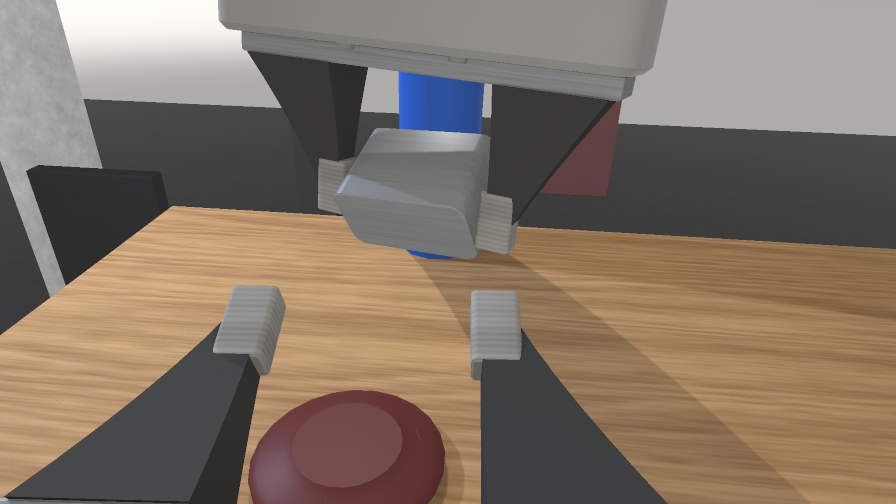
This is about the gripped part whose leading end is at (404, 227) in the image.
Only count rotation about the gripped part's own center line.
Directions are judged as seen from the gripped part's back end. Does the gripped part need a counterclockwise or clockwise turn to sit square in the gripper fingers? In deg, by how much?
5° counterclockwise

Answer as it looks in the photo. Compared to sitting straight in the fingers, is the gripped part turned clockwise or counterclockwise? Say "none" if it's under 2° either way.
counterclockwise
